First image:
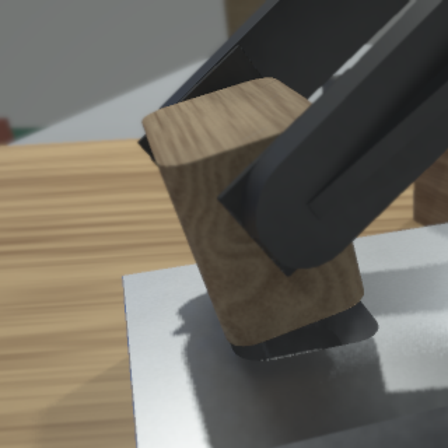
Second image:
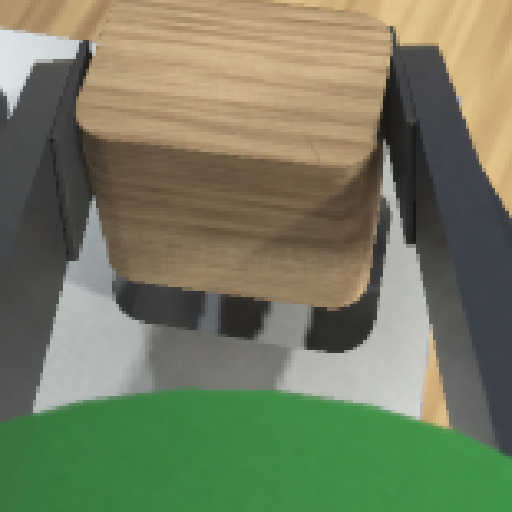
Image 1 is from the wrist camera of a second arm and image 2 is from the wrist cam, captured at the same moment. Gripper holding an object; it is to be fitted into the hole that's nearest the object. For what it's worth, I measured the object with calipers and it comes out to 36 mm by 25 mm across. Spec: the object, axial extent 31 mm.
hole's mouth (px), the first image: [288, 303]
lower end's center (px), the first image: [276, 280]
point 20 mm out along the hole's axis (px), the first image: [279, 203]
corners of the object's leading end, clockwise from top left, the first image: [198, 265], [310, 224], [373, 300], [232, 354]
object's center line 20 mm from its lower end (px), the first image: [244, 180]
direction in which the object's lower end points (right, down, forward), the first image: [0.21, 0.79, 0.58]
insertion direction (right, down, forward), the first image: [0.04, 0.86, 0.51]
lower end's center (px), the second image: [248, 219]
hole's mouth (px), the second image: [253, 249]
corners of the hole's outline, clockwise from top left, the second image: [148, 148], [396, 186], [369, 359], [103, 315]
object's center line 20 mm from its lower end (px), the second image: [241, 129]
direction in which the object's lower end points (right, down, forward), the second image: [0.00, 0.66, 0.75]
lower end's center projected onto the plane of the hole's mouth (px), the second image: [250, 234]
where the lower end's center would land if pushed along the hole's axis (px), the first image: [279, 307]
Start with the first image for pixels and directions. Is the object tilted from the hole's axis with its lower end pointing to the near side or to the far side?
far side
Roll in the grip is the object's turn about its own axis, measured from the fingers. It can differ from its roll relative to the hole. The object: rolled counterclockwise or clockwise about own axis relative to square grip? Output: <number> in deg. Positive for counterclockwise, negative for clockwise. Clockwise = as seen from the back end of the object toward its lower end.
-12
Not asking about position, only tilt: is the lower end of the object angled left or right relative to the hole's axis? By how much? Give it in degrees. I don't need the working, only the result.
11 degrees right
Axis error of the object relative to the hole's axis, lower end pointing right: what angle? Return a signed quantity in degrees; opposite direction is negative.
11
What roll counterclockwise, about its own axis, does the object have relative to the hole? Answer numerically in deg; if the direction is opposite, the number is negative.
1
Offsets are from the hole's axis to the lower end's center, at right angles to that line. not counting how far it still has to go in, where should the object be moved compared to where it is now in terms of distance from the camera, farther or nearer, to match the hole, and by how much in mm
farther, 1 mm
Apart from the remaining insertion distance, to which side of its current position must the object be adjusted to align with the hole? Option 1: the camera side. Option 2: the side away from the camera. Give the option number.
2
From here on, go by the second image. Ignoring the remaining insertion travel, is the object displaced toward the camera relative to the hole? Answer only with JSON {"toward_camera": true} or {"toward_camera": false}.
{"toward_camera": false}
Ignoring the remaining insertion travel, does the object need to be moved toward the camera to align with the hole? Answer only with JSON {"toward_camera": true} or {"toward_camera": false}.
{"toward_camera": true}
